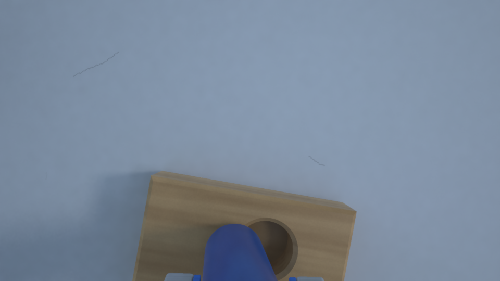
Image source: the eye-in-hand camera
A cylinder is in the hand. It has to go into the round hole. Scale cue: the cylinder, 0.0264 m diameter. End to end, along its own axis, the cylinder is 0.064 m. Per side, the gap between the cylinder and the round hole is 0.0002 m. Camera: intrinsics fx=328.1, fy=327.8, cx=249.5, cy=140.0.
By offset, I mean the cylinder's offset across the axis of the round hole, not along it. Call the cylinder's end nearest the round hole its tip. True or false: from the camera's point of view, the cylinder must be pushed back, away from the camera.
True
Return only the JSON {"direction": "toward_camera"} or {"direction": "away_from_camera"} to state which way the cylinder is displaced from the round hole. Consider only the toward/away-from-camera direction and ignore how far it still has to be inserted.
{"direction": "toward_camera"}
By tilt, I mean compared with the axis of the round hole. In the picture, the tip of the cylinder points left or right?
left
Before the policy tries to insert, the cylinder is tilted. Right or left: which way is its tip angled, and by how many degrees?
Left, 4 degrees
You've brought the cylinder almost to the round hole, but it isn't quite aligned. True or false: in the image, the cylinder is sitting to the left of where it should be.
True
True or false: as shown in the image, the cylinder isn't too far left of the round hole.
False
